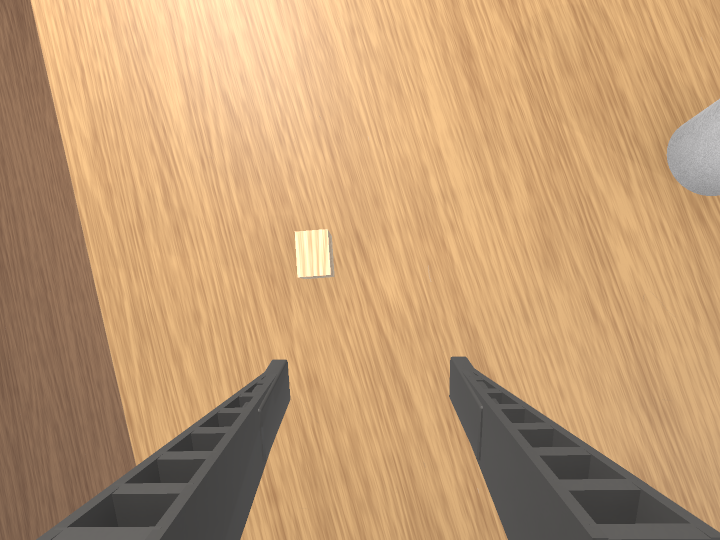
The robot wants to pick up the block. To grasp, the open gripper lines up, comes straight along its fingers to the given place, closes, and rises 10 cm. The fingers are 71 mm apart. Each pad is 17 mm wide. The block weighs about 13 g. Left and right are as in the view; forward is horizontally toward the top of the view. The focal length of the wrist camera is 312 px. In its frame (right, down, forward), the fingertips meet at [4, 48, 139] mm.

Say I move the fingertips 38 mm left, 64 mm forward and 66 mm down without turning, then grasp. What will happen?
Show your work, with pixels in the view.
Open fingertips: [259, 255] and [364, 252]
Their height above the table: 39 mm
Way in: clear.
Between the pads: nothing. They close 11 mm short of it.
Answer: The fingers miss it, and close on air.

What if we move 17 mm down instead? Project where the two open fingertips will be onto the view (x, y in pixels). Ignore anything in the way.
[297, 370] and [440, 368]

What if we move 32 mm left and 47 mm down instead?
[255, 358] and [373, 355]

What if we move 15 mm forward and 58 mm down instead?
[312, 330] and [424, 328]

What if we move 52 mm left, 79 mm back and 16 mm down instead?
[186, 539] and [333, 538]

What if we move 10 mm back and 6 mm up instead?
[285, 409] and [453, 406]

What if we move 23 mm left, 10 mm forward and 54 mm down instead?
[274, 339] and [388, 337]

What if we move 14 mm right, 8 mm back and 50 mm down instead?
[332, 370] and [450, 368]
